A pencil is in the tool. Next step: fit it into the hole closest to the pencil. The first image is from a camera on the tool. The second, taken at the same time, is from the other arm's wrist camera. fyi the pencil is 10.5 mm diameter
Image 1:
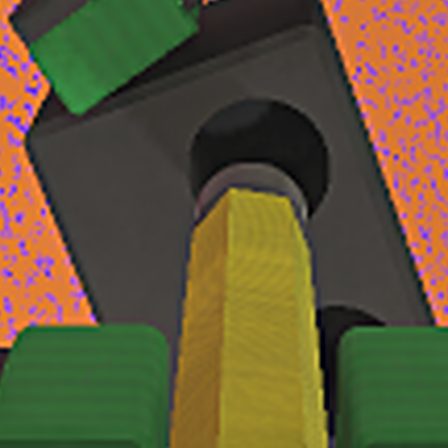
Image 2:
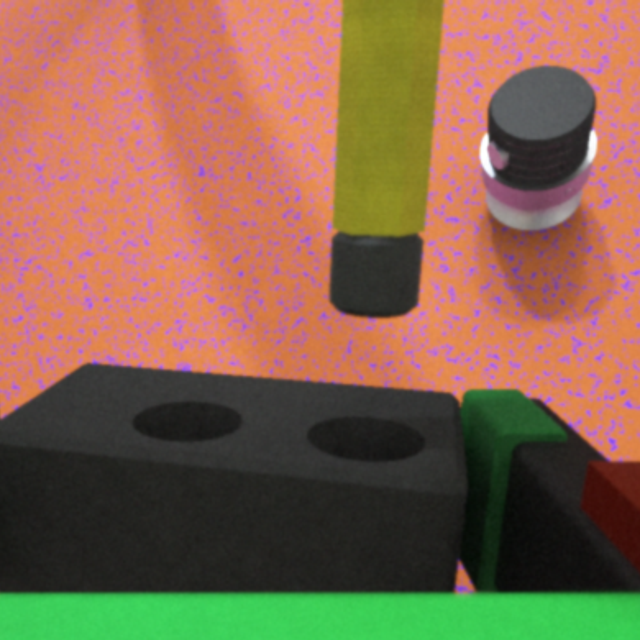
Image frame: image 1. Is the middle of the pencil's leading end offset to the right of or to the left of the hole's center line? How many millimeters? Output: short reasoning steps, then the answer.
Leading end at x=250, y=215, hole at x=258, y=169
Gap along the axis ≈ 16.1 mm
Pushed straight in, it lands at x=251, y=174
Its miss has a component of 7.2 px left
Scale that way ≈ 9.79 px/mm
Offset = 7.2 / 9.79 = 0.7 mm
Answer: 0.7 mm left
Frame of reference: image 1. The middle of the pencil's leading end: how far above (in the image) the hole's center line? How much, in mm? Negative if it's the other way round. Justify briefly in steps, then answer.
Leading end at x=250, y=215, hole at x=258, y=169
Gap along the axis ≈ 16.1 mm
Pushed straight in, it lands at x=251, y=174
Its miss has a component of 4.7 px toward the bottom of the picture
Scale that way ≈ 9.63 px/mm
Offset = 4.7 / 9.63 = 0.5 mm
Answer: -0.5
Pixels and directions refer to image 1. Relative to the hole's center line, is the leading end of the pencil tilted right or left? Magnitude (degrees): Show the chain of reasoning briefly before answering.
Leading end at x=250, y=215
50 mm back along its center line: x=250, y=401
If it were straight, that would be at x=248, y=401
The difference has a component of 1.4 px right
At about 14.41 px/mm, that's 1.4 / 14.41 = 0.1 mm
Its rear end leans asin(0.1 / 50) = 0° that way
Answer: 0°
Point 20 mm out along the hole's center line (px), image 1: x=258, y=221
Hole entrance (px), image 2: x=365, y=437
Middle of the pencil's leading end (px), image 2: x=372, y=309
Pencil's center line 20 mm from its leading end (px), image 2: x=384, y=132
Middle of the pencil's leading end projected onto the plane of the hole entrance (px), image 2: x=364, y=435
